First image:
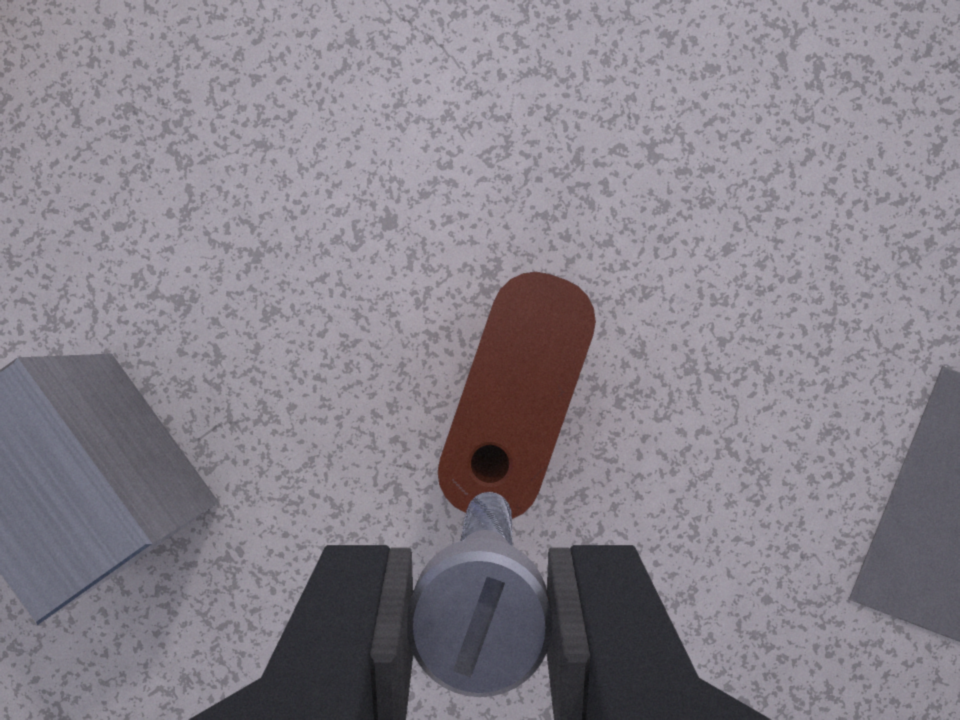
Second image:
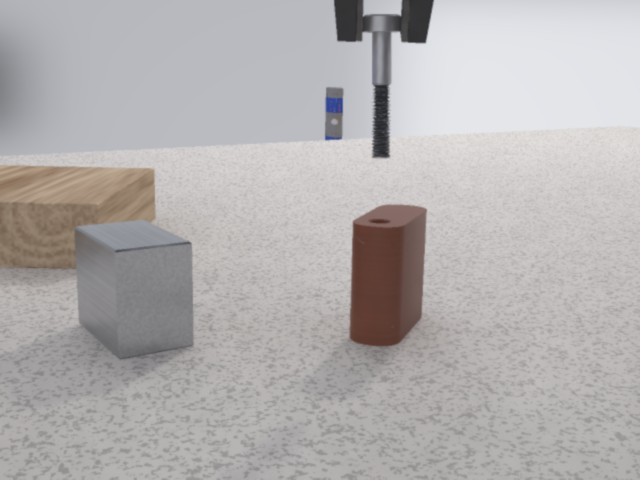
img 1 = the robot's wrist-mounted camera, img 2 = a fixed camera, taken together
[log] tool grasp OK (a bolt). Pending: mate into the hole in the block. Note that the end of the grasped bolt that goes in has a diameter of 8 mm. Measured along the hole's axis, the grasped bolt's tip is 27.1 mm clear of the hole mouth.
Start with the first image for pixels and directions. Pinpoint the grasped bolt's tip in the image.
(489, 513)
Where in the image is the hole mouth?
(490, 464)
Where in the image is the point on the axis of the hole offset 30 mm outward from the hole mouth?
(491, 493)
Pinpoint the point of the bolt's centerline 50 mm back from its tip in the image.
(480, 607)
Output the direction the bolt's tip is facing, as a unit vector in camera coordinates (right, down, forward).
[0.03, 0.00, 1.00]
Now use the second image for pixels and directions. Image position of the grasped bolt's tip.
(381, 157)
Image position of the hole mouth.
(379, 221)
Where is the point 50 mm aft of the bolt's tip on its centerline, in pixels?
(381, 30)
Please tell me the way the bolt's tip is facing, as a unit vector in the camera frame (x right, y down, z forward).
[0.01, 0.98, 0.20]
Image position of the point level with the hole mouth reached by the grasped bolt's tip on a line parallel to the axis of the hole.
(378, 223)
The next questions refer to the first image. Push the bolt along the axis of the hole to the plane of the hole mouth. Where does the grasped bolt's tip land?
(487, 484)
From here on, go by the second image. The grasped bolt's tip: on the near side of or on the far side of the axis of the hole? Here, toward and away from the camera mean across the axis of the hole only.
near side
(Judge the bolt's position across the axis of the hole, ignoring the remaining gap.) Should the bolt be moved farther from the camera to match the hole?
Yes
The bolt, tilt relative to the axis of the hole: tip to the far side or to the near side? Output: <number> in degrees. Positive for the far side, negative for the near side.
-1
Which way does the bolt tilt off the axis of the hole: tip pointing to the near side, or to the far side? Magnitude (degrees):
near side, 1°
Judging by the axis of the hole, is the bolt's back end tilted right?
no
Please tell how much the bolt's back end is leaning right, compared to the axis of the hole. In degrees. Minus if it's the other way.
-2
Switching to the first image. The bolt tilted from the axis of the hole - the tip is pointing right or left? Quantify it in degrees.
right, 2°
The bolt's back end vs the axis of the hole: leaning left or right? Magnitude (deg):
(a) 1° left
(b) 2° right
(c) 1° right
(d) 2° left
d
